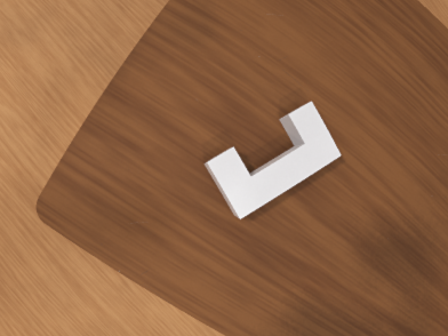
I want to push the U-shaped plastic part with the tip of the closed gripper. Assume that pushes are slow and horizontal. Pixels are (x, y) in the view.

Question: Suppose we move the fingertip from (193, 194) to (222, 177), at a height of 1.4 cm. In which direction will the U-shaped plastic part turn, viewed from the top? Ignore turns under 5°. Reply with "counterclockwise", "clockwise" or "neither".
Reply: neither
